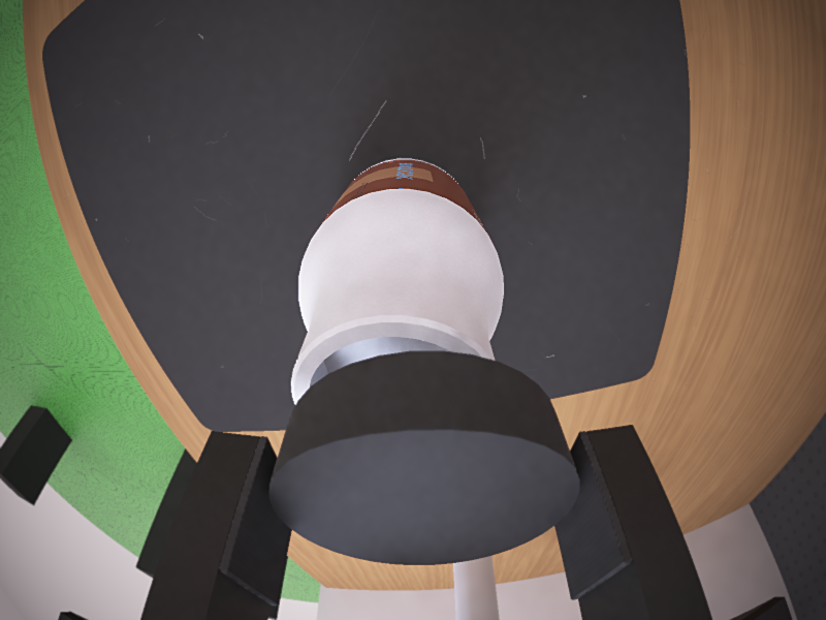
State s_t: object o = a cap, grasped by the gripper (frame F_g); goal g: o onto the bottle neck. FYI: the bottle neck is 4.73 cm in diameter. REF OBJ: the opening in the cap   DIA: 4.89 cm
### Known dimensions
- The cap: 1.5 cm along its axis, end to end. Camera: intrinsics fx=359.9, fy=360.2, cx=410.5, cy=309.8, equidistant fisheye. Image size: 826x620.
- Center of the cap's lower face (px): (423, 453)
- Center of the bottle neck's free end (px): (395, 406)
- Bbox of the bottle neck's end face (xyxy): [294, 322, 497, 462]
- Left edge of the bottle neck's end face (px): (296, 402)
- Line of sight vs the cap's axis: 55.3°
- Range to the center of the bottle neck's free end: 8.0 cm
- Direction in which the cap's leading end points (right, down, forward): [0.00, -0.54, 0.84]
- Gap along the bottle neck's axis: 13.0 mm
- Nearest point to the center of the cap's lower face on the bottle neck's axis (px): (393, 454)
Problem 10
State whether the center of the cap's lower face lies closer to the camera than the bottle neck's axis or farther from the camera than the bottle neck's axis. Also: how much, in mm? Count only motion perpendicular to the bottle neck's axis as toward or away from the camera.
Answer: Closer, 0.5 mm
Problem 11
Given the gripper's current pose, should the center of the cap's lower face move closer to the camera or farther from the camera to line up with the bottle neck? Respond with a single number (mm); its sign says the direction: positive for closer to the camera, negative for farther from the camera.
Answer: -0.5
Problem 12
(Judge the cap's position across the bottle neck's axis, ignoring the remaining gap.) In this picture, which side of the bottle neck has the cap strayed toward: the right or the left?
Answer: It has strayed toward the right.
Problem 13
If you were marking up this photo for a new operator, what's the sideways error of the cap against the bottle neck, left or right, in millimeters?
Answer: Right, 5.9 mm
